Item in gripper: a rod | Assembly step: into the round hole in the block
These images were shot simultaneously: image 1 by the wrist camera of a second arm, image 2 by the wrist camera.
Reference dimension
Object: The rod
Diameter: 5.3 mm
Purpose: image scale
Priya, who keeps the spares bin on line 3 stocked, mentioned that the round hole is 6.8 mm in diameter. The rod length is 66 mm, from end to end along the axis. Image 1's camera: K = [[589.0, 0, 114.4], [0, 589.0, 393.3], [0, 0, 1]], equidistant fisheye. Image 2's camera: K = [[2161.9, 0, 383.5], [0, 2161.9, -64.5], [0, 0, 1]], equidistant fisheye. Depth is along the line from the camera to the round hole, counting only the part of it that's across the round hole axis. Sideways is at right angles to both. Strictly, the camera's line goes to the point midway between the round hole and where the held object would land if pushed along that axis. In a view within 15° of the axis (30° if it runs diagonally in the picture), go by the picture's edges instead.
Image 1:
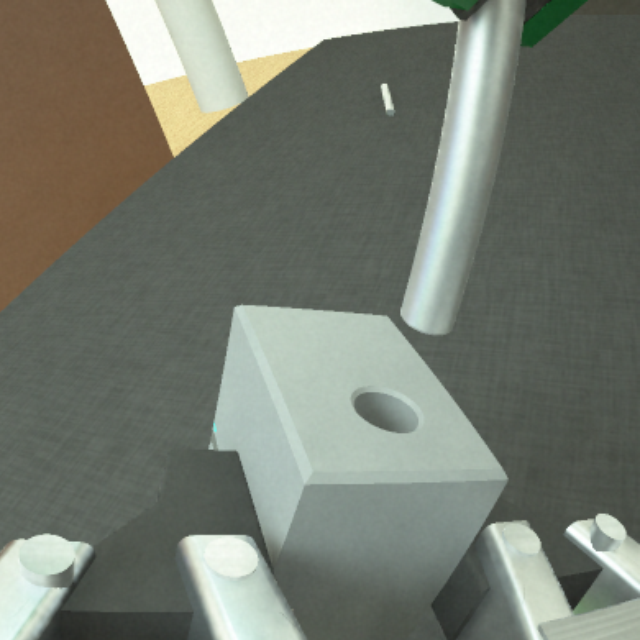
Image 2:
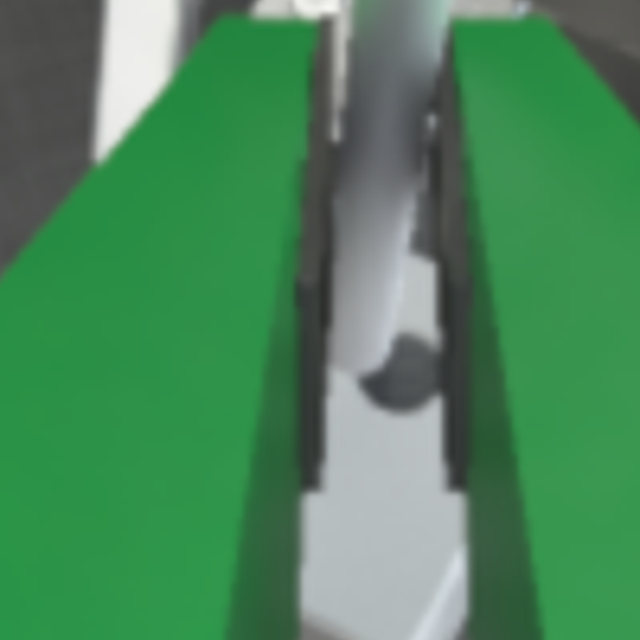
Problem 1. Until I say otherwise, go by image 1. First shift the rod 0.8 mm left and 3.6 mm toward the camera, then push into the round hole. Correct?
Not yet. Tilt the rod's tail end 2° away from the camera, pivoting on its leading end. Then make that move, and slide it straight in.
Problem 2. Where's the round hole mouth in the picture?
(387, 408)
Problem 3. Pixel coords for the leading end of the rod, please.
(425, 323)
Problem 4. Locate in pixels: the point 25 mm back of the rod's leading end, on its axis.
(486, 56)
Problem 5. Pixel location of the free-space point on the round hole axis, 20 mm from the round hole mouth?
(449, 207)
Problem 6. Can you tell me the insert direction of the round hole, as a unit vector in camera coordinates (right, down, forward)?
[-0.05, 0.82, 0.57]
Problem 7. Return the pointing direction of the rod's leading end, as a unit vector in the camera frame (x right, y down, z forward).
[-0.02, 0.81, 0.59]
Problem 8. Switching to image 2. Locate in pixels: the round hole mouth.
(398, 369)
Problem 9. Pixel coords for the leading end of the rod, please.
(354, 342)
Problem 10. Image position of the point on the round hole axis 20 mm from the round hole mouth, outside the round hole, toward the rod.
(407, 265)
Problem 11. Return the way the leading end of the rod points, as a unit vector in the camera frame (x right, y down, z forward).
[-0.06, 0.54, 0.84]
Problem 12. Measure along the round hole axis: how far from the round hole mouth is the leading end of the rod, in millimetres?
8.1 mm
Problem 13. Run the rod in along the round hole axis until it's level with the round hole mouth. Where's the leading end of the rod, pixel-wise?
(353, 381)
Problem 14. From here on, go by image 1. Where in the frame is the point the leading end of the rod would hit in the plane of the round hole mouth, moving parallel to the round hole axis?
(400, 394)
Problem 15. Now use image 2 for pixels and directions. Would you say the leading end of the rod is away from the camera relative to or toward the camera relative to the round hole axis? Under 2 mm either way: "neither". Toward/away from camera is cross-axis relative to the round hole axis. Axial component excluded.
neither
